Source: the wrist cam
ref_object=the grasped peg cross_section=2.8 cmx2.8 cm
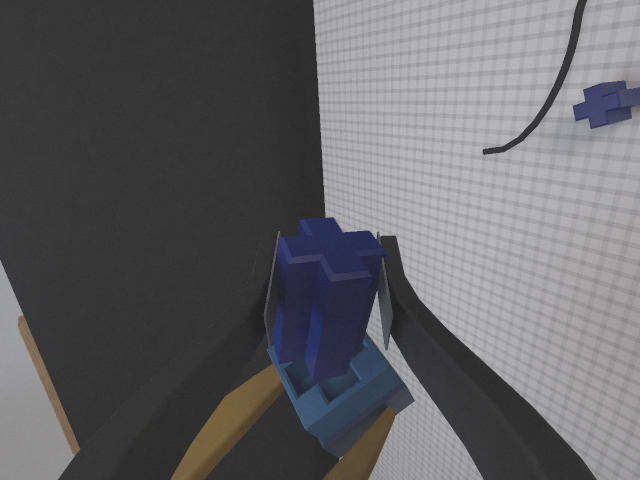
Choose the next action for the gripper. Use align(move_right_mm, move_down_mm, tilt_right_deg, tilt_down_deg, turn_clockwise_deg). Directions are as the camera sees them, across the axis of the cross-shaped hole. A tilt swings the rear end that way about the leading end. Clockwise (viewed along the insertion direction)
align(-2.2, -1.5, -26, 16, -9)

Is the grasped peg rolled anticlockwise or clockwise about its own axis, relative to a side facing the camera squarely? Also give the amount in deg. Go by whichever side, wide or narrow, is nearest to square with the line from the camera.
Anticlockwise, 25 degrees

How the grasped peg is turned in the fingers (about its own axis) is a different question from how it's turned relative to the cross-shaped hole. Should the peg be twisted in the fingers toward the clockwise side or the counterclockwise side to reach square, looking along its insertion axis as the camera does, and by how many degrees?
the clockwise side, 19 degrees

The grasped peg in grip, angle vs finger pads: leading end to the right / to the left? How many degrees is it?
Left, 7 degrees

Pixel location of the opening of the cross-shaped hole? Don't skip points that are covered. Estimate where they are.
(323, 356)

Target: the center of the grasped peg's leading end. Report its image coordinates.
(315, 345)

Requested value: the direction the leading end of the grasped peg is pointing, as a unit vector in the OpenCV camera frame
[-0.13, 0.82, 0.56]

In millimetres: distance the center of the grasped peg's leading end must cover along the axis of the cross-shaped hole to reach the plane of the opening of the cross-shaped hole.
13.5 mm

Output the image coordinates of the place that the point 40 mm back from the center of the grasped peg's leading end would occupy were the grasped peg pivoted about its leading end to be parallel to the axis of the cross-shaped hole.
(261, 282)

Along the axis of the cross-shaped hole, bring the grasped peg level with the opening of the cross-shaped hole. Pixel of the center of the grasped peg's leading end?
(329, 360)

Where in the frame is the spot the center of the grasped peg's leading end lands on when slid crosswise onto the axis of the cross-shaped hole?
(309, 341)
